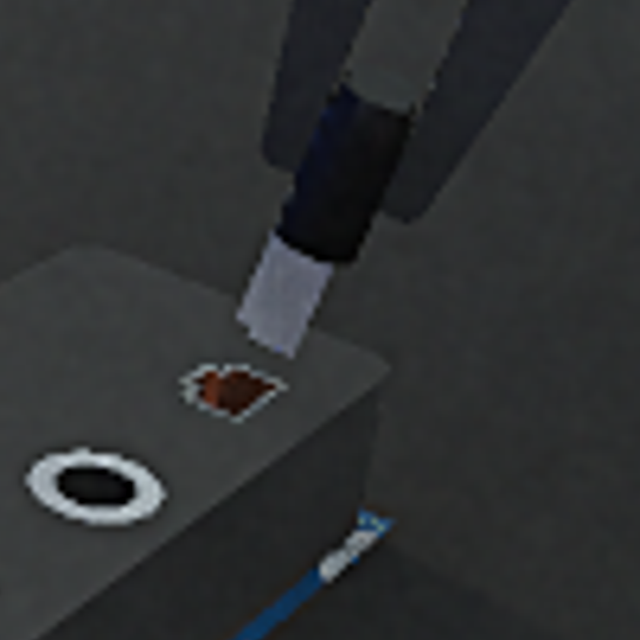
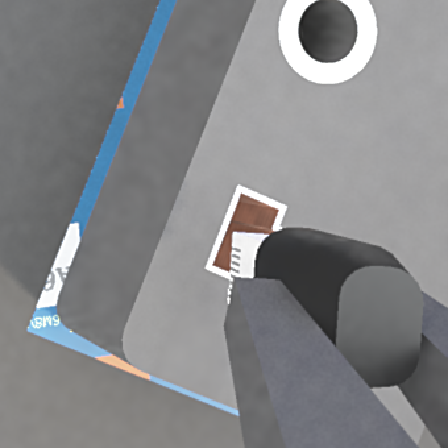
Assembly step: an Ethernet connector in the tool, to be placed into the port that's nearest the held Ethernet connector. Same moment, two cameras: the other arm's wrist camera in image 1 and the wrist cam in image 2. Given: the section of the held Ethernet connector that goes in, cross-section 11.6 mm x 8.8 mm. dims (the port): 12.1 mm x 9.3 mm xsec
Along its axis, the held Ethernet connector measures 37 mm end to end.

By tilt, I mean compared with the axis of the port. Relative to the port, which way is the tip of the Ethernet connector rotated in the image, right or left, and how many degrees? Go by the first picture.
Left, 12 degrees
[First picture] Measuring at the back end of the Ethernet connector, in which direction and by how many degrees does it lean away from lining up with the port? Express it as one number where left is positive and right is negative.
-12°
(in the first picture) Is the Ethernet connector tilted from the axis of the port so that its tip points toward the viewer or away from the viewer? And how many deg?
away, 1 degree
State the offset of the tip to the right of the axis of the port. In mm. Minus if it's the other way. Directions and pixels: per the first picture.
3.9
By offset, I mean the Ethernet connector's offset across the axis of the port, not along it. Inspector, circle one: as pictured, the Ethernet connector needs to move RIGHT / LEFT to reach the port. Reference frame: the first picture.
Left
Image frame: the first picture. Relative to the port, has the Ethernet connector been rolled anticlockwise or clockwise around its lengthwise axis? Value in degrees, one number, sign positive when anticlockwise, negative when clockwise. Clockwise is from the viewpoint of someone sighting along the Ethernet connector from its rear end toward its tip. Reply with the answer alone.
19
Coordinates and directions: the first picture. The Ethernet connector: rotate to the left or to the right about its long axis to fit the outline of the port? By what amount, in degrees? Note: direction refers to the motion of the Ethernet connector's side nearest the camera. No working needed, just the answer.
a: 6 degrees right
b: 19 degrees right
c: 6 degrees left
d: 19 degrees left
d
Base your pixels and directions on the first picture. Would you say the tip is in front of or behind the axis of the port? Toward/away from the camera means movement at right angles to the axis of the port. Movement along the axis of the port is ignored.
behind
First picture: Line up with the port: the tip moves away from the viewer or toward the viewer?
toward
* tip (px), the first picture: [276, 330]
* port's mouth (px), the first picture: [235, 391]
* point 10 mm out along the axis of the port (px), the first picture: [247, 324]
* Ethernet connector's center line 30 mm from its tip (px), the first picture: [361, 136]
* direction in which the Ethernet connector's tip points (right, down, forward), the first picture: [-0.35, 0.81, 0.48]
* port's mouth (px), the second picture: [245, 237]
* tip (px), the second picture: [252, 273]
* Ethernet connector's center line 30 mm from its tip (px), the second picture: [348, 313]
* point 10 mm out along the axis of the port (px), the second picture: [285, 246]
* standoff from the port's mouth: 8.1 mm
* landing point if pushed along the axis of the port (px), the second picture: [222, 264]
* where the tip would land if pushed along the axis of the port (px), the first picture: [266, 383]
